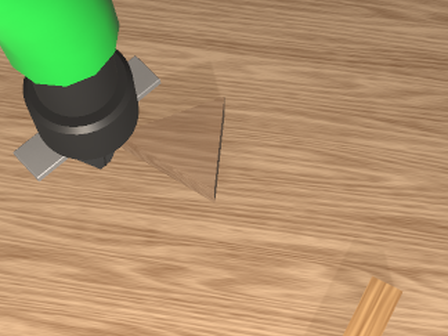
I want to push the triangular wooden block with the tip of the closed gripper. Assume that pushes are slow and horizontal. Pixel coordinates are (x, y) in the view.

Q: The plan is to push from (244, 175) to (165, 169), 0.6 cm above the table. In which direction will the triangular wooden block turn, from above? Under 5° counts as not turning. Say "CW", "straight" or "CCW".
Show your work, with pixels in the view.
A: In the view, it goes mostly left.
The center of mass is at (186, 146).
The push's line passes below the center of mass.
Pushing left, below the center of mass, turns it clockwise.
Answer: CW
